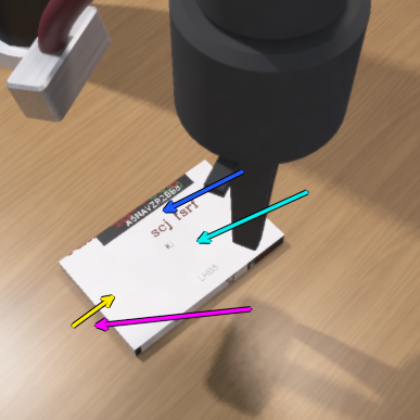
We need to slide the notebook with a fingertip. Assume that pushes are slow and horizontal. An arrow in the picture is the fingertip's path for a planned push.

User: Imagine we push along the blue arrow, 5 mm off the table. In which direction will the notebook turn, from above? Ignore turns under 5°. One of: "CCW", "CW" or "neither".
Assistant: CCW

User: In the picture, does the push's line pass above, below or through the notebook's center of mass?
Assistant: Above it

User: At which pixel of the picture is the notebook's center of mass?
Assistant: (172, 252)

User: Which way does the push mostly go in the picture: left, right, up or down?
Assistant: left

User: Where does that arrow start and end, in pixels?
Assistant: From (241, 171) to (165, 210)
